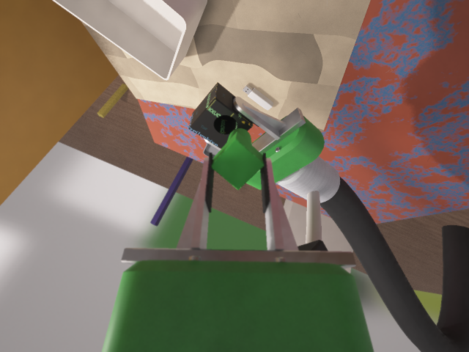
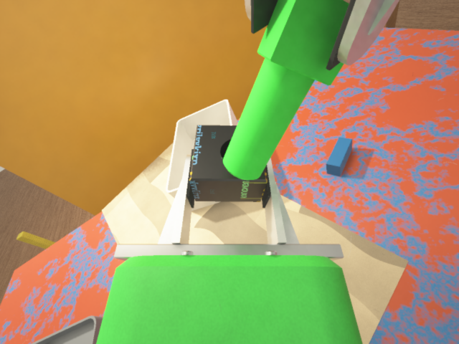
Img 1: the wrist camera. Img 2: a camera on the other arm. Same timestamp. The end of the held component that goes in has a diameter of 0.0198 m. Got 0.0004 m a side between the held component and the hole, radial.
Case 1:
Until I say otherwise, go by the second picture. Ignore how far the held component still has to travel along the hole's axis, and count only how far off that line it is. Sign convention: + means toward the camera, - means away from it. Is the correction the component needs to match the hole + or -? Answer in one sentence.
The correction is -.
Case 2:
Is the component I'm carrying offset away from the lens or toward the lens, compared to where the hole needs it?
It's offset toward the lens.
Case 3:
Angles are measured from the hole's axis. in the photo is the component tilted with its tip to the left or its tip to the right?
left
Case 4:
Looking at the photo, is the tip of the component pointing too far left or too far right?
It's pointing too far left.
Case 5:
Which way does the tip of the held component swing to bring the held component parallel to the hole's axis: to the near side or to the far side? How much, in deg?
22 degrees to the far side
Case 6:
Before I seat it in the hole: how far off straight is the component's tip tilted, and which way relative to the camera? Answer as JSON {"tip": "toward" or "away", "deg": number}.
{"tip": "toward", "deg": 22}
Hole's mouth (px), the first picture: (225, 125)
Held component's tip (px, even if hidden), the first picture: (240, 139)
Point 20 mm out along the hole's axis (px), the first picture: (224, 140)
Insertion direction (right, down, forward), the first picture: [0.03, -0.77, 0.64]
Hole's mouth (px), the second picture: (238, 151)
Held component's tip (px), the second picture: (240, 169)
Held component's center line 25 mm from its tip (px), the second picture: (262, 124)
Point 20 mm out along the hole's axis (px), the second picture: (240, 125)
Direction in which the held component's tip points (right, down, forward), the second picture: [-0.34, 0.77, 0.54]
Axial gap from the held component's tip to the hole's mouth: 6 mm
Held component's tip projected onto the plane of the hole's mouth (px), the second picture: (239, 175)
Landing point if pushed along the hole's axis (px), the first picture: (240, 134)
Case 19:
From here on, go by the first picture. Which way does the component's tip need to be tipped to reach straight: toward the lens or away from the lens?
Toward the lens, by 28°.
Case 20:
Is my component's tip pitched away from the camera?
Yes.
